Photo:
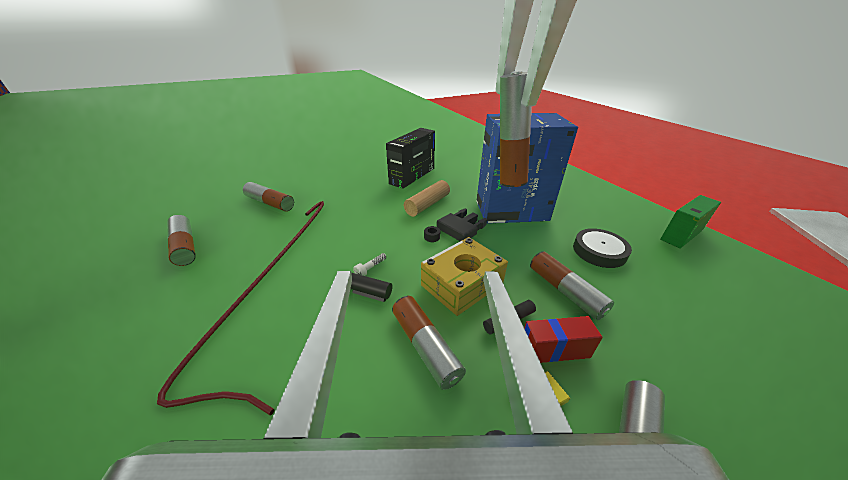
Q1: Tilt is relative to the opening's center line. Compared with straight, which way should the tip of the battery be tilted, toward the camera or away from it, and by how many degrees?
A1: Away from the camera, 4°

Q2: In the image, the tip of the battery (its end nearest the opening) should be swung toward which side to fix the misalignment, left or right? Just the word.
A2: left

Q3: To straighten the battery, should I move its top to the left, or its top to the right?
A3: Top to the right

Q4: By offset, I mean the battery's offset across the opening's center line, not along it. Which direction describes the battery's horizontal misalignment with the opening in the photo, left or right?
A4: Right

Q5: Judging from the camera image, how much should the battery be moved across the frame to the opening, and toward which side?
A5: 23.6 mm toward the left

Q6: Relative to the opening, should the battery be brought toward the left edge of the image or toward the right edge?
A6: It should be brought toward the left edge.

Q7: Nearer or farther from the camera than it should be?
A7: farther

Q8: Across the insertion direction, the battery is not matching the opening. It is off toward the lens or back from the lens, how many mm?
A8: Back from the lens, 18.0 mm.
